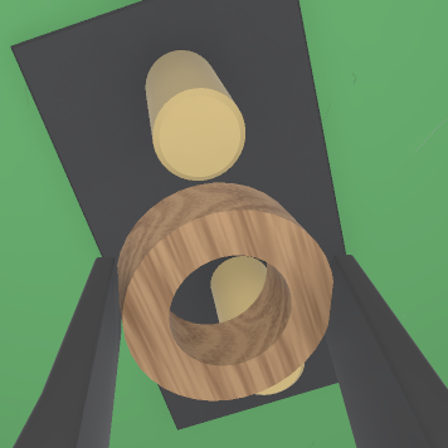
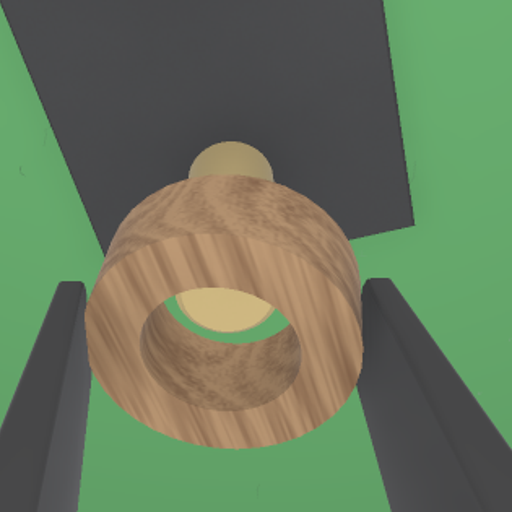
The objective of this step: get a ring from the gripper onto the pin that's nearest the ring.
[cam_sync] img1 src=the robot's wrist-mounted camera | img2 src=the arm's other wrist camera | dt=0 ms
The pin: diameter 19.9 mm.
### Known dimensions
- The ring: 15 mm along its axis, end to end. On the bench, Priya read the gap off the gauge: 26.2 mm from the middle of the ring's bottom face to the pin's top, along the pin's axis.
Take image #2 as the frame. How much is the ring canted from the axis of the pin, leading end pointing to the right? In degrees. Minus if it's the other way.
+5
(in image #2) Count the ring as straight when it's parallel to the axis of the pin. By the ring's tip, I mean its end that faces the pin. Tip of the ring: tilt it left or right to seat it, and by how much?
Left by 5°
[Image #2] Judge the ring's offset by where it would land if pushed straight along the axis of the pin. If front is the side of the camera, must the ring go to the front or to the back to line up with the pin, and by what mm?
To the back, 18.8 mm.
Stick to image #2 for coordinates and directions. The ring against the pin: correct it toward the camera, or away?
away
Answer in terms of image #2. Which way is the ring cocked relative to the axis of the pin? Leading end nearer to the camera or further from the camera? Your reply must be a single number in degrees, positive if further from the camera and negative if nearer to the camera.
-3
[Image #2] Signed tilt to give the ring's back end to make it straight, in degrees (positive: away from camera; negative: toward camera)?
-3°
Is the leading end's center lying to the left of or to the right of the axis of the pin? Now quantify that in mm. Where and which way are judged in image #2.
Right, 0.6 mm
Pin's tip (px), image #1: (200, 138)
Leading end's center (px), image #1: (212, 275)
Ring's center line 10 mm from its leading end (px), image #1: (224, 300)
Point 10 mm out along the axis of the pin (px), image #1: (205, 152)
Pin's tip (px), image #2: (227, 294)
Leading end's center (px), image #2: (230, 287)
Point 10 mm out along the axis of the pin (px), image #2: (226, 326)
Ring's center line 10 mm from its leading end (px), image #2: (223, 330)
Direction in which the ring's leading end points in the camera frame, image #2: [0.14, -0.64, 0.76]
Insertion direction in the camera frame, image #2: [0.06, -0.60, 0.80]
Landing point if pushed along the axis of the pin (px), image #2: (232, 203)
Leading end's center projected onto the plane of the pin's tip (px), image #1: (198, 220)
